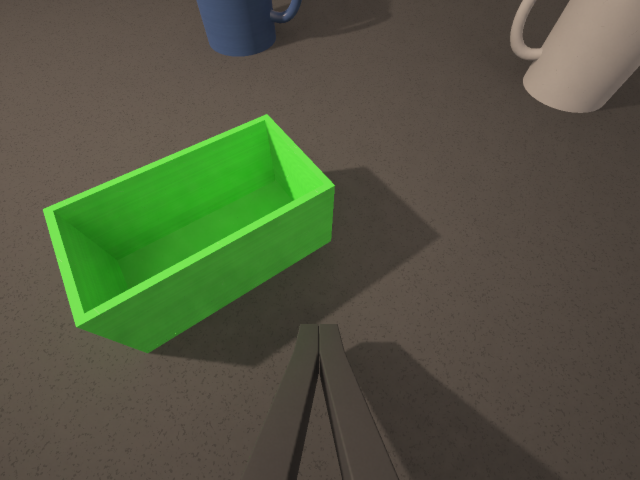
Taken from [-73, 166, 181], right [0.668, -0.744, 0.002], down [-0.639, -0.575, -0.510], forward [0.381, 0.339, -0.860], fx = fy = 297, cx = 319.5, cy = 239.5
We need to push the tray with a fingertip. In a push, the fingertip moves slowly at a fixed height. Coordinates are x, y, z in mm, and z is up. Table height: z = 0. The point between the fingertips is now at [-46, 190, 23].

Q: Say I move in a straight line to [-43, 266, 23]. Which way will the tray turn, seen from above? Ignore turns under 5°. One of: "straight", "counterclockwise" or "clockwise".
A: straight

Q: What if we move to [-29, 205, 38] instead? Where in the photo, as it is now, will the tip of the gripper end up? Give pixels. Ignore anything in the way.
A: [320, 283]
